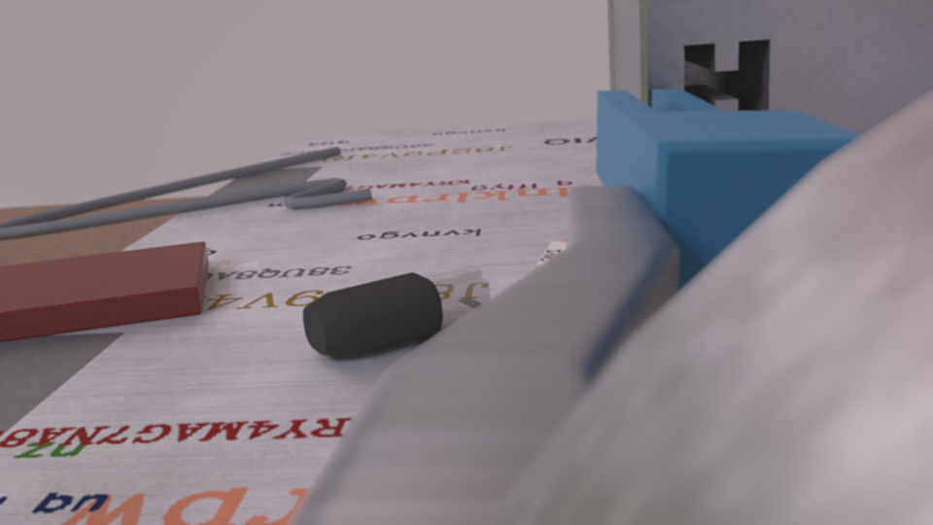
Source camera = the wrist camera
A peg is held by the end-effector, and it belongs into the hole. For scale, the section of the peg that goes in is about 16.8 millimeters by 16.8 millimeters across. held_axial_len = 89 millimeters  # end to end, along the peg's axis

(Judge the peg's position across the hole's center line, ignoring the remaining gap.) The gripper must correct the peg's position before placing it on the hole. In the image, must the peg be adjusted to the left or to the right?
To the right
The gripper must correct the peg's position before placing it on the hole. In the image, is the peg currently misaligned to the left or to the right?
To the left
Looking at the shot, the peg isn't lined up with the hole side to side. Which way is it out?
Left
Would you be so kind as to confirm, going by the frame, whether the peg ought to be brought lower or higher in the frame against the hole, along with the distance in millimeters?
Higher, 9 mm
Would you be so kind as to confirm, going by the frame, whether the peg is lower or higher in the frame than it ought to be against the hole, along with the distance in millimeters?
Lower, 9 mm
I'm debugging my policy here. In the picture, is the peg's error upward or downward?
Downward
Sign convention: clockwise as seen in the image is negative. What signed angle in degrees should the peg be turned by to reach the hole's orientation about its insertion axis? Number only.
3
